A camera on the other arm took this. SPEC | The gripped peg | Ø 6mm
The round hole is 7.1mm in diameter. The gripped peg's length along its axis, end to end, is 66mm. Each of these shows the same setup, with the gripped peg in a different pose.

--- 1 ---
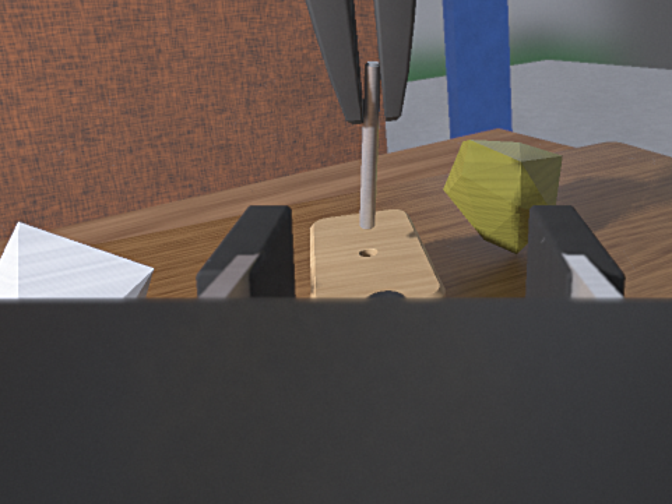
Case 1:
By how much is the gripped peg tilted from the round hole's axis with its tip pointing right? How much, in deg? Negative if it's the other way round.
-6
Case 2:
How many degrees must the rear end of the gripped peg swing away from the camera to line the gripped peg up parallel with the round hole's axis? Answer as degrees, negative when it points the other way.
7
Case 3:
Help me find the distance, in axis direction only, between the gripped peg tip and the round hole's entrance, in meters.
0.011

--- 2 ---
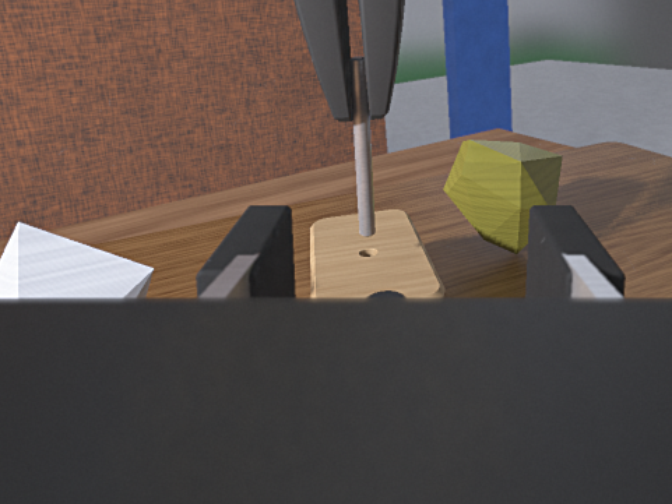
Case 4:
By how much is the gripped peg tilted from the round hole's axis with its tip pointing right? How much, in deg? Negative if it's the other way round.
-2
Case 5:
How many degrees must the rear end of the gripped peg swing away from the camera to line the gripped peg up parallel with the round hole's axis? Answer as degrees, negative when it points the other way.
1
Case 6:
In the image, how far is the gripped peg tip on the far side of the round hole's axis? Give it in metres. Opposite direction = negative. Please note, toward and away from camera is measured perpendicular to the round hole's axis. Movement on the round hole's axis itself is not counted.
-0.012
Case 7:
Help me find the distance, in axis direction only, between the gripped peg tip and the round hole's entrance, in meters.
0.013

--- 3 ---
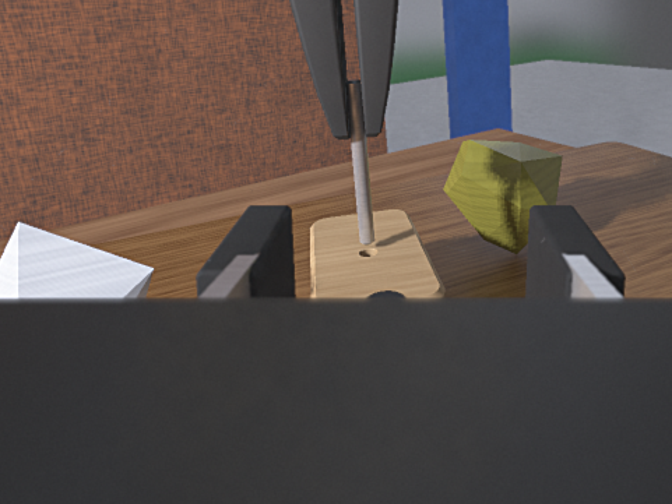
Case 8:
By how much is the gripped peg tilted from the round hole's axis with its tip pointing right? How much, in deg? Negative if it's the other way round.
0
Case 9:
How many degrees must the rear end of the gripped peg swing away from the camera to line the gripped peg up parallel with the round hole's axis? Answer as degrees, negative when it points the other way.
2
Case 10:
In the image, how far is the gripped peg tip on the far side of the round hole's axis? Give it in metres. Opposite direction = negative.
0.003
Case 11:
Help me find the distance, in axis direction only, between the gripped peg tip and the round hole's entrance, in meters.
0.003

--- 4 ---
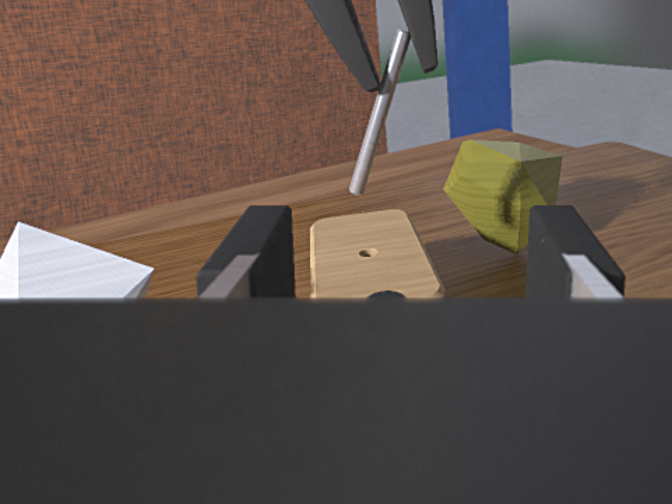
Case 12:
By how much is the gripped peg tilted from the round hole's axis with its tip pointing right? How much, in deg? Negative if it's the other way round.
-21
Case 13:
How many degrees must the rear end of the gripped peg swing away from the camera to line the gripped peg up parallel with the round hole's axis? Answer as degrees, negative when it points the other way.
-1
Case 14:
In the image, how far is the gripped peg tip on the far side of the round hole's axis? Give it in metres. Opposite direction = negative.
0.003
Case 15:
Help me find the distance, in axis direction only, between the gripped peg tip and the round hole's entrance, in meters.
0.024
